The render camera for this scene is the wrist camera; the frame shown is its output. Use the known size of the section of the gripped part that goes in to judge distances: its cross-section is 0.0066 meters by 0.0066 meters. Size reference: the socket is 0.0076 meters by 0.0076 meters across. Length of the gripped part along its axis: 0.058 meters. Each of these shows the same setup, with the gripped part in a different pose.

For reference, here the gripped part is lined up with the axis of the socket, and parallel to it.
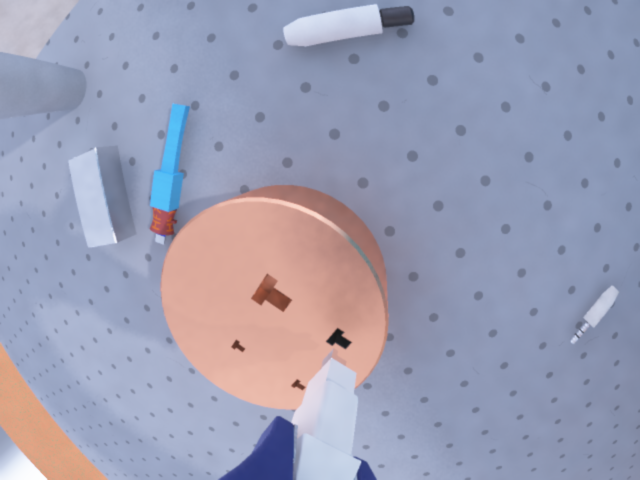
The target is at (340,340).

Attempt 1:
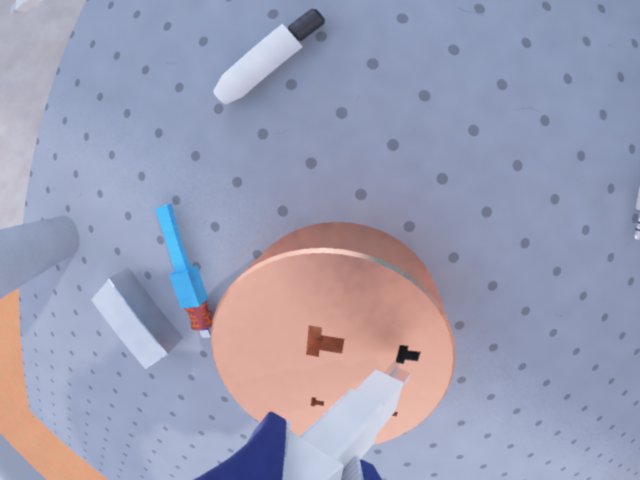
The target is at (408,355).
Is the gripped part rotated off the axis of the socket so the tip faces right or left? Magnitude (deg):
right, 28 degrees

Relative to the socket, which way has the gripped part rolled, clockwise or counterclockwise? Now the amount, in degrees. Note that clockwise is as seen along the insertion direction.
counterclockwise, 1 degree
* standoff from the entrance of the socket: 9.7 mm

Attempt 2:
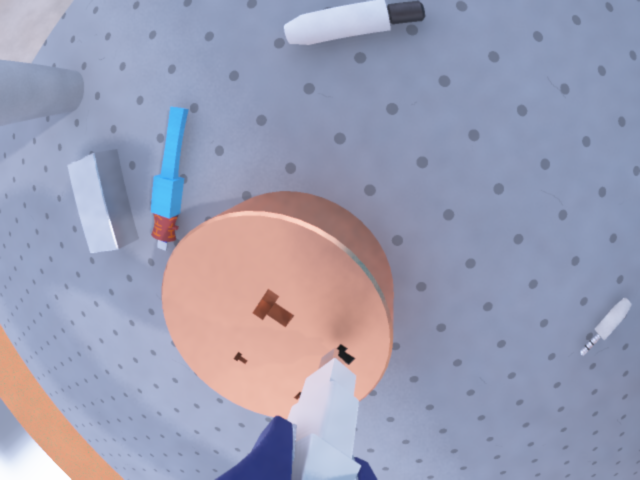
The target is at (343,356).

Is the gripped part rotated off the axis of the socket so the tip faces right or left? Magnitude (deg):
left, 2 degrees

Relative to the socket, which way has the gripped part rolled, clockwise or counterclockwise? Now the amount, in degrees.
clockwise, 10 degrees
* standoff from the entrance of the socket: 6.6 mm

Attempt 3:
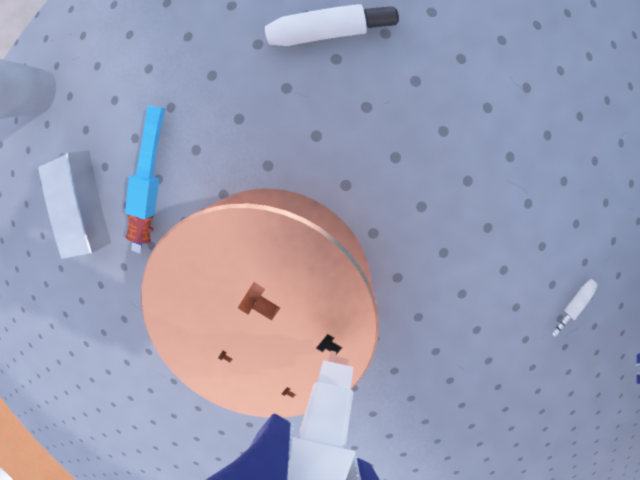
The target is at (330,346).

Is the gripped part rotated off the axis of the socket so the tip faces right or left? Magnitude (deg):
right, 6 degrees

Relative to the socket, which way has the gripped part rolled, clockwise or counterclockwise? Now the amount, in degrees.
counterclockwise, 23 degrees
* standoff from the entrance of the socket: 9.2 mm

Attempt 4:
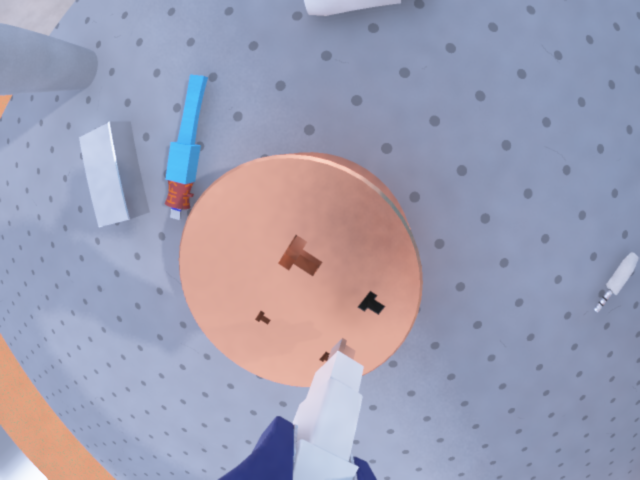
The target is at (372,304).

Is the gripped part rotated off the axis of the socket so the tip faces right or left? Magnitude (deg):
right, 4 degrees

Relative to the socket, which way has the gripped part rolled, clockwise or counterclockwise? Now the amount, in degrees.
clockwise, 1 degree
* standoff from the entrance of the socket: 13.6 mm

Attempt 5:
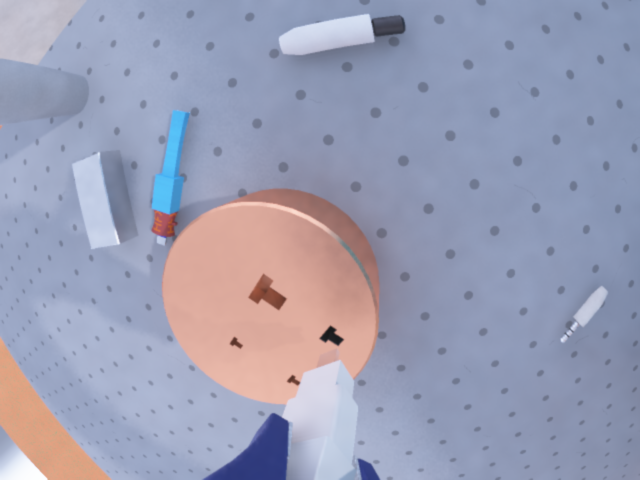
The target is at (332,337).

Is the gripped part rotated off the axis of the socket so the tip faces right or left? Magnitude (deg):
0 degrees

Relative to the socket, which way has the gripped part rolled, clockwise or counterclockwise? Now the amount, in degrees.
clockwise, 27 degrees
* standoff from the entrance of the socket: 17.0 mm

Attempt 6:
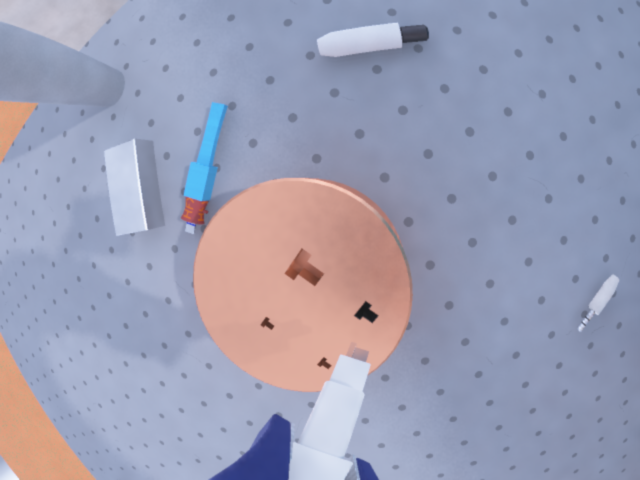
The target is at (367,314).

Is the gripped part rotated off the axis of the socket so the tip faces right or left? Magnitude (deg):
right, 8 degrees

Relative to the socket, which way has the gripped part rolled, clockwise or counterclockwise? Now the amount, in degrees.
counterclockwise, 22 degrees
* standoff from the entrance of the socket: 24.5 mm

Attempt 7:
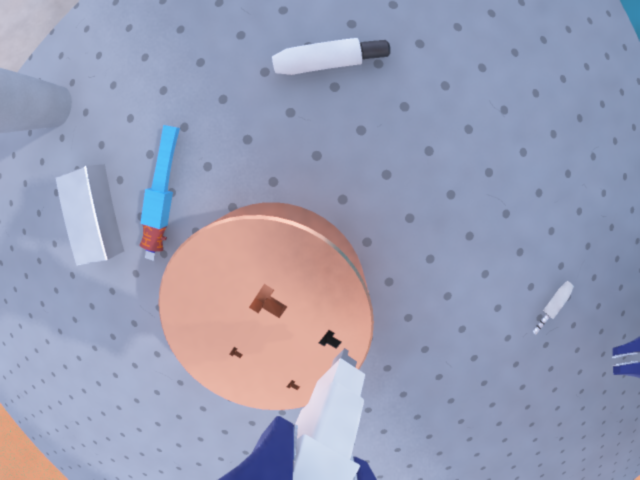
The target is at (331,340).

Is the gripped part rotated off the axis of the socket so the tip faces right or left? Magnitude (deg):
right, 13 degrees

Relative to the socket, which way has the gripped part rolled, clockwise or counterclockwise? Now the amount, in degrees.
0 degrees
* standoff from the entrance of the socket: 24.7 mm
